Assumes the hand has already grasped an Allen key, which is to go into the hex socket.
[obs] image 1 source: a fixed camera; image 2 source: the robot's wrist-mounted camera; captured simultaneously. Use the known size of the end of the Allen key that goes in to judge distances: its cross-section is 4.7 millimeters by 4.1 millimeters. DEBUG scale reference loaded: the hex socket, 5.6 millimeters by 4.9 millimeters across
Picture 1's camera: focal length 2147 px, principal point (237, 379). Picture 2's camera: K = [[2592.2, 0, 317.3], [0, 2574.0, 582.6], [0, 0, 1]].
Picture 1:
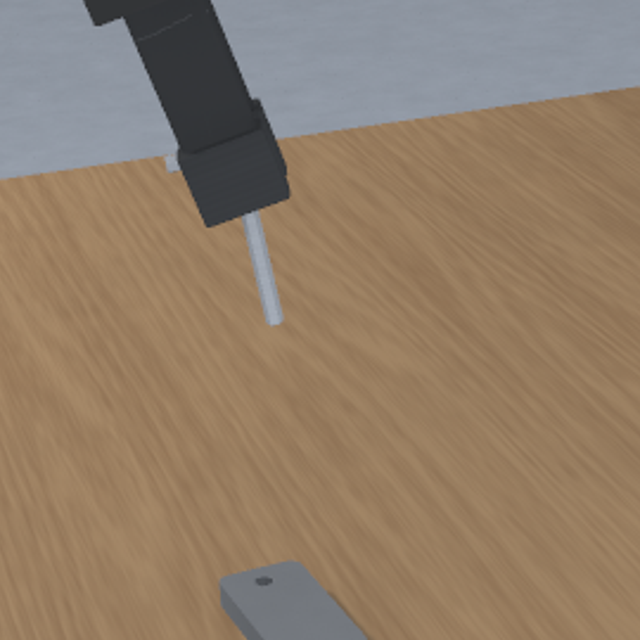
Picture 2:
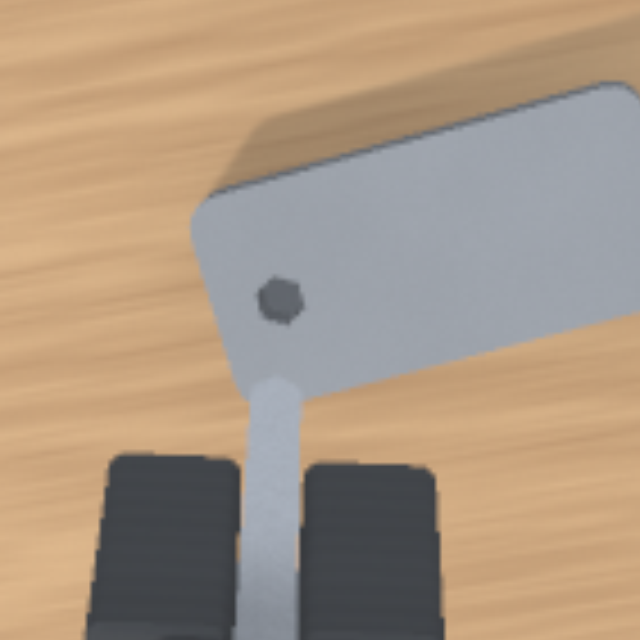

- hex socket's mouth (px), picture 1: (263, 580)
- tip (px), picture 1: (275, 322)
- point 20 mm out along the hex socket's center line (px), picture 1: (259, 518)
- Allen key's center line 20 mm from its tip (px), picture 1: (259, 256)
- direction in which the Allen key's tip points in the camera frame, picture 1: [0.21, 0.84, 0.49]
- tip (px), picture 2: (275, 400)
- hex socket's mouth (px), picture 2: (280, 300)
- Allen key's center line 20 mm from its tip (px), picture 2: (271, 498)
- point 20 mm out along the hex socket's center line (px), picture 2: (260, 334)
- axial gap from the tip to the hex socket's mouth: 83 mm
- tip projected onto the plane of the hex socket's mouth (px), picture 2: (356, 241)
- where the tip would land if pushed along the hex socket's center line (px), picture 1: (291, 593)
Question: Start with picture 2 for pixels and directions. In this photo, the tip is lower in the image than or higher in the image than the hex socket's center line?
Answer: higher
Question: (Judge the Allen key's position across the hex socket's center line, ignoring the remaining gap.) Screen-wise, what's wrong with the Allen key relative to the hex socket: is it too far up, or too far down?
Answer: It's too far up on the screen.
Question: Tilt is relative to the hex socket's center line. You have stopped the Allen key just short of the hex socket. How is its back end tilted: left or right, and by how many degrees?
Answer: Right, 5°
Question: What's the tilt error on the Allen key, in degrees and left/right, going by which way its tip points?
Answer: 5° left
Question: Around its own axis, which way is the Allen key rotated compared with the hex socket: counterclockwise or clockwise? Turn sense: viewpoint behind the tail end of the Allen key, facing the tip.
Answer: clockwise
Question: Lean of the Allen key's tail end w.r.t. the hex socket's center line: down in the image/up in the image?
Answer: down
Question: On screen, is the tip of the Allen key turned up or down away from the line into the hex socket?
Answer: up
